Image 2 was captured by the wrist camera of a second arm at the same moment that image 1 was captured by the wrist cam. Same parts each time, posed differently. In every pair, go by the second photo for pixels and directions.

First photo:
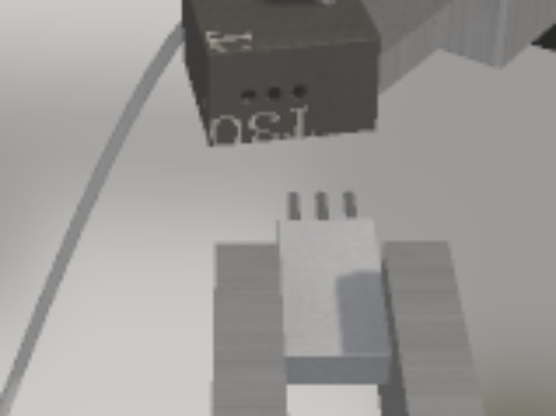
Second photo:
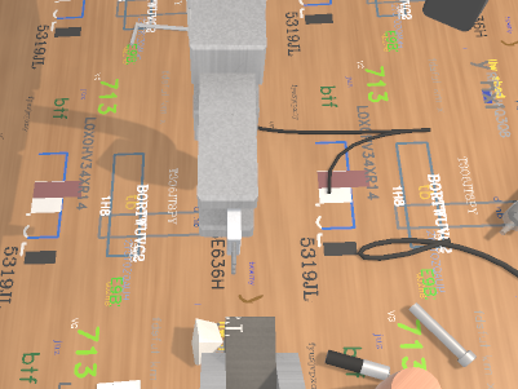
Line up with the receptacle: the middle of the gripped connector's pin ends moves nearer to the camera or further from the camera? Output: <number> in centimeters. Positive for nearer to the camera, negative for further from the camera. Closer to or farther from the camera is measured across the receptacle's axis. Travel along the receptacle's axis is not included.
-0.27
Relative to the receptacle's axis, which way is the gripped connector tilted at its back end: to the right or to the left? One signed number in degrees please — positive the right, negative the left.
0
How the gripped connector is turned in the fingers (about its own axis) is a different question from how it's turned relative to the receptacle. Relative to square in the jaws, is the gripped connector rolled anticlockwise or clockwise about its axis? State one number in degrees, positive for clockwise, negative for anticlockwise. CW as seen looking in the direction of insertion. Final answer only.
0
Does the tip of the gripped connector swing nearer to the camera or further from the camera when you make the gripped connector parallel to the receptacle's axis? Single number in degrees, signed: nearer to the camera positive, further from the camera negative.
-10
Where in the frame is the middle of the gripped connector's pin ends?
(233, 269)

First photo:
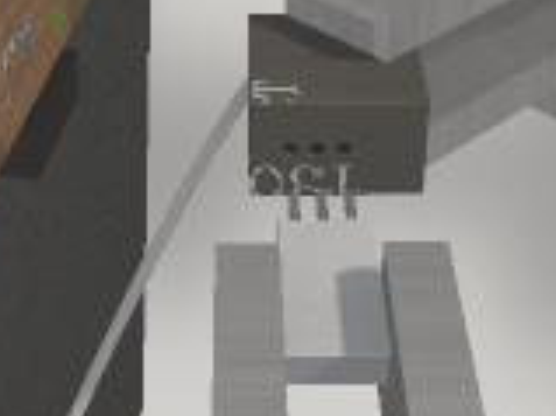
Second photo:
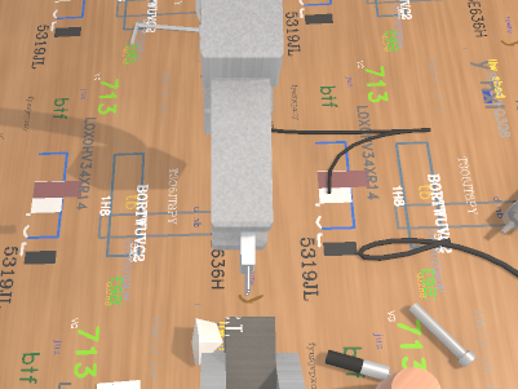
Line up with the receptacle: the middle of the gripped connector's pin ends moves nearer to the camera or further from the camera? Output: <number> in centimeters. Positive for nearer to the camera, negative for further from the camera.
0.00
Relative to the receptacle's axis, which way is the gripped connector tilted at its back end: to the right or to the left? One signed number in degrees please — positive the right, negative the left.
0
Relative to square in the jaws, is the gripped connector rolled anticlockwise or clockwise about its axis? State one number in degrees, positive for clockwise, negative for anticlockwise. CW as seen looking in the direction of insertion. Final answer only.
0
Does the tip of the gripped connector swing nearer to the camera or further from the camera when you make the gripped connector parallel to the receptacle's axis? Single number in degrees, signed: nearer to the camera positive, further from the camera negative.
0
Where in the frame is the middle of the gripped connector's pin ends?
(247, 292)
